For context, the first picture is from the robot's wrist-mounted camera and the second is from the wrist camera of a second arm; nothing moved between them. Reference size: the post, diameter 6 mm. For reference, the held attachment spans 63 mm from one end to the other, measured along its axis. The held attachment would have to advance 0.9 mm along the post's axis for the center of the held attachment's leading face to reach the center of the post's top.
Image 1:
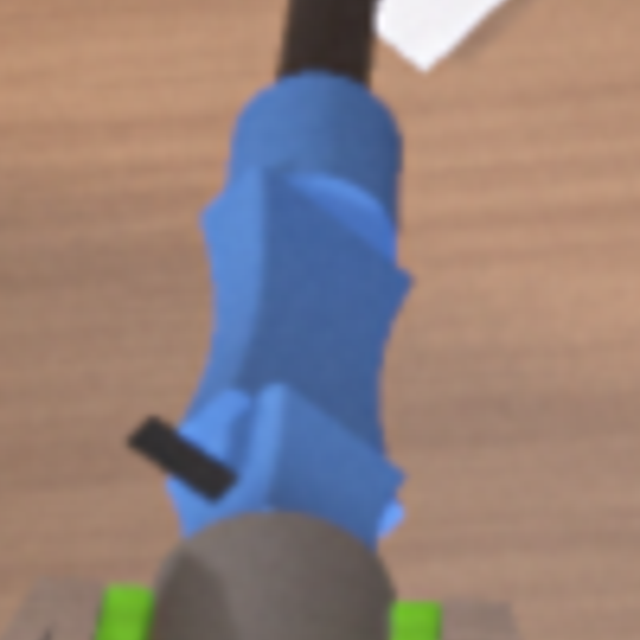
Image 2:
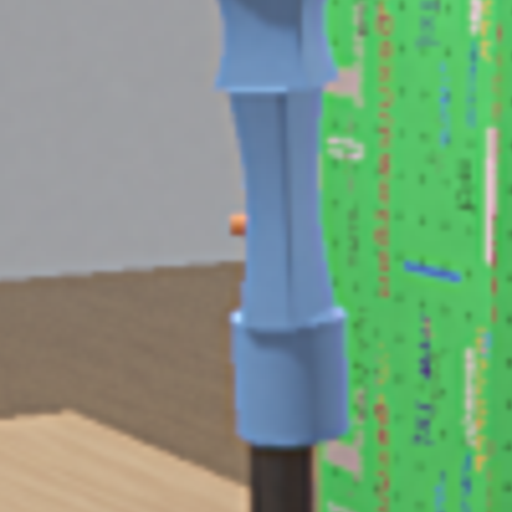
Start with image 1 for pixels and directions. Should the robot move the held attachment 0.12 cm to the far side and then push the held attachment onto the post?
No. Tilt the held attachment's rear end 3 deg to the near side, pivoting on its leading end. Then make that move, and push it straight on.
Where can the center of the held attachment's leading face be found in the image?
(317, 143)
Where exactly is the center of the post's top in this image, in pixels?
(313, 154)
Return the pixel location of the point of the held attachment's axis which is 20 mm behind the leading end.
(298, 346)
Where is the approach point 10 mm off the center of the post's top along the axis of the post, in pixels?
(301, 242)
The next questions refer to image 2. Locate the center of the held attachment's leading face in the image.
(294, 432)
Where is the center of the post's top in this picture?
(280, 442)
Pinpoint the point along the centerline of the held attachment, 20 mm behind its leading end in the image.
(283, 213)
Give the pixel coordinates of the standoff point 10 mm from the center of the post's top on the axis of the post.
(280, 333)
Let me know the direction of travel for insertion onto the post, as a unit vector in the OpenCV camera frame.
[-0.01, 0.97, 0.24]
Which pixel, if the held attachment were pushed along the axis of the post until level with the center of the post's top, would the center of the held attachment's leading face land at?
(294, 442)
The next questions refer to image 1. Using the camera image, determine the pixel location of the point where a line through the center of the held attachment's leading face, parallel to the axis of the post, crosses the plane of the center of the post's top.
(318, 136)
